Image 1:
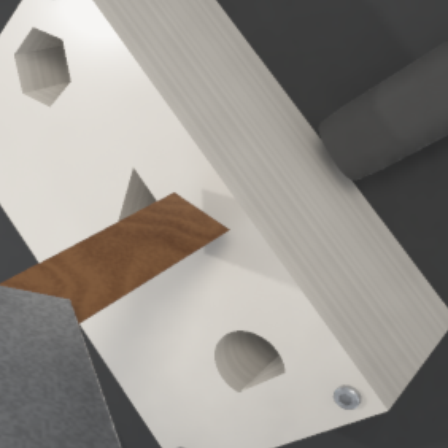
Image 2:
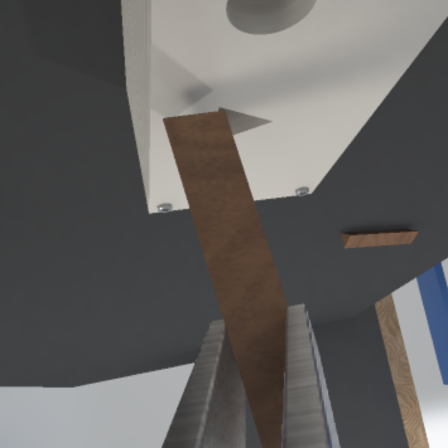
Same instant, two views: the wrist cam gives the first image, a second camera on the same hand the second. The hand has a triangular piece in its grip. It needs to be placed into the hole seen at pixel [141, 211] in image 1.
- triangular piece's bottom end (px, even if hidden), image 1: (196,225)
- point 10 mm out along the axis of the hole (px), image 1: (116,223)
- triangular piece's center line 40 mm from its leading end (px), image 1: (70,299)
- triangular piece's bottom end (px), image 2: (190,123)
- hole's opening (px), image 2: (234,124)
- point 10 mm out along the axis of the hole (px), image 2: (241,159)
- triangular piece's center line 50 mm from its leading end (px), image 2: (253,323)
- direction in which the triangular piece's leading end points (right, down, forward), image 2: [-0.30, -0.95, 0.13]
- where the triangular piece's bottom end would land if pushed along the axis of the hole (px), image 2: (187,105)
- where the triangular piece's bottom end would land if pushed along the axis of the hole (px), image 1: (206,219)
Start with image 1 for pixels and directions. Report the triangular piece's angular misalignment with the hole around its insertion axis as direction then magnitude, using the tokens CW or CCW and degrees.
CCW 24.4
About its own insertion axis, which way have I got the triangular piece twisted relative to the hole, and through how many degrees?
Counterclockwise, through 24.4 degrees.
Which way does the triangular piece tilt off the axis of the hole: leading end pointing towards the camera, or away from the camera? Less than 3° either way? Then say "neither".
towards
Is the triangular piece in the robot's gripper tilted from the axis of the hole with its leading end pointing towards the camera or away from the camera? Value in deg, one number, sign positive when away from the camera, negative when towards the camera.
-5.7
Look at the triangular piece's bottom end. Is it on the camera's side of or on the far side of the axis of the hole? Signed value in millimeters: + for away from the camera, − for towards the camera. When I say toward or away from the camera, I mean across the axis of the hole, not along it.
-14.9
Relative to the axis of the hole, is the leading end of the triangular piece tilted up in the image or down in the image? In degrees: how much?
up, 1.1°
